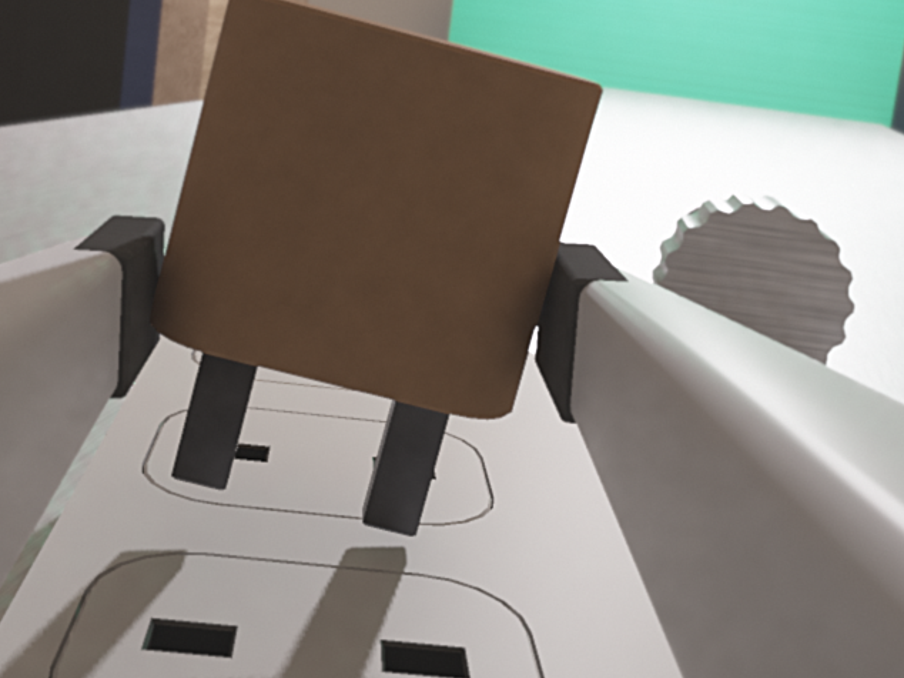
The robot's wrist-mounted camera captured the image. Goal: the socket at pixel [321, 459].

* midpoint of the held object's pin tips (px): (294, 502)
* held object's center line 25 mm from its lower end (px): (349, 294)
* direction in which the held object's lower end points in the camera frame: [-0.26, 0.96, 0.11]
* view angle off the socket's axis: 69.2 degrees
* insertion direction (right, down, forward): [-0.12, 0.99, 0.12]
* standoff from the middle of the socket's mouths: 3.2 mm
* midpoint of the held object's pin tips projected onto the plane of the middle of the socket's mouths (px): (291, 529)
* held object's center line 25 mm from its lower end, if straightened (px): (319, 288)

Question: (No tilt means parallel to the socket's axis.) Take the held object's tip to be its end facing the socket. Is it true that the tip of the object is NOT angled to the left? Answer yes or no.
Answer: no

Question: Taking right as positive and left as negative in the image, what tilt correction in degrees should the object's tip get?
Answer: 8.0°

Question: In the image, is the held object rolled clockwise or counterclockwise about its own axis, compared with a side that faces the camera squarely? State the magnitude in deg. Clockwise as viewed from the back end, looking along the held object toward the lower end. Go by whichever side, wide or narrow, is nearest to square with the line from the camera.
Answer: counterclockwise, 2.6 degrees

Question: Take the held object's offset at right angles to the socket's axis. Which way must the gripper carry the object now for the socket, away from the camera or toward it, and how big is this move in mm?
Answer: Away from the camera, 22.7 mm.

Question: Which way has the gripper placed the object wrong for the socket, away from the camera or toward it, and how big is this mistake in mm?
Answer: Toward the camera, 22.7 mm.

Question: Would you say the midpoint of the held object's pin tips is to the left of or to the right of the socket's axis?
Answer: left

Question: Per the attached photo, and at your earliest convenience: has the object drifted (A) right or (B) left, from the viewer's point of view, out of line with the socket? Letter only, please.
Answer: B
